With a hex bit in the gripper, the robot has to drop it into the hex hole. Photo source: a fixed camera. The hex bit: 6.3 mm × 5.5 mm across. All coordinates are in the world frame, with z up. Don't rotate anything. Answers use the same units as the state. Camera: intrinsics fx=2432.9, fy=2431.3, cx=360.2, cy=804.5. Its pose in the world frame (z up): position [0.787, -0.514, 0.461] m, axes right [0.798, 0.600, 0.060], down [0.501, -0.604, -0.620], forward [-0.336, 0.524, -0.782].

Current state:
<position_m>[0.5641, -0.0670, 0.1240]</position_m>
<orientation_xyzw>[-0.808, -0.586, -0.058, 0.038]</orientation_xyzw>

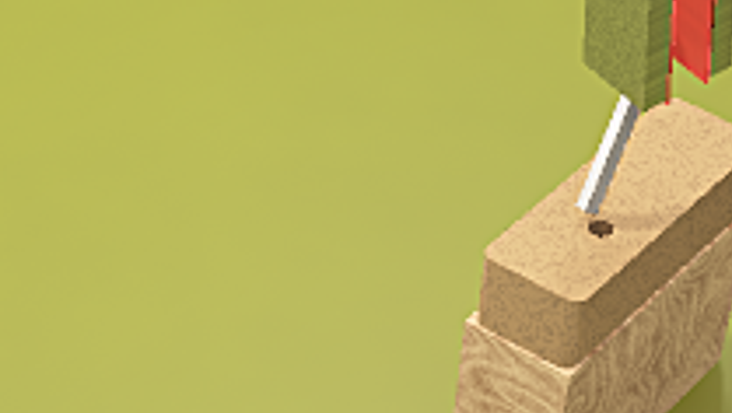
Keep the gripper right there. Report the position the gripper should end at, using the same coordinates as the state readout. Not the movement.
[0.5641, -0.0670, 0.1240]
